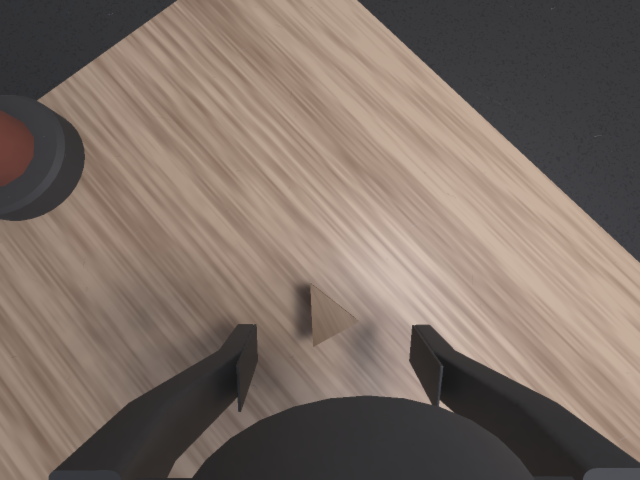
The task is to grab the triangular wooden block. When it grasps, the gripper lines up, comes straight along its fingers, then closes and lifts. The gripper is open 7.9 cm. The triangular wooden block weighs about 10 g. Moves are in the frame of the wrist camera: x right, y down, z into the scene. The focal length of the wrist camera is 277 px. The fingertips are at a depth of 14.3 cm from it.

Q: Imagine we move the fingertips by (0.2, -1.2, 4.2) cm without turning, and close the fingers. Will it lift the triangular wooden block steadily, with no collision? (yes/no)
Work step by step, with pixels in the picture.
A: Open fingertips: (275, 301) and (393, 302)
Their height above the table: 1.5 cm
Way in: clear.
The fingers overlap it by 2.4 cm from their tips.
Width at the pads: 2.8 cm
Once gripped, the pads press on it head-on.
Weight: about 10 g
Center of mass: (326, 313)
The pads can hold that.
Answer: yes

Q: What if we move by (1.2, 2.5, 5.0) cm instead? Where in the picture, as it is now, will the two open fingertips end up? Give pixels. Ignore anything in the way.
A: (290, 352) and (403, 352)

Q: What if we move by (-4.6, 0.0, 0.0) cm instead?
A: (168, 343) and (322, 343)

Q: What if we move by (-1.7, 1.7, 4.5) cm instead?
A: (247, 342) and (363, 343)

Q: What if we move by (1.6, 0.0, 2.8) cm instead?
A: (294, 325) and (422, 326)
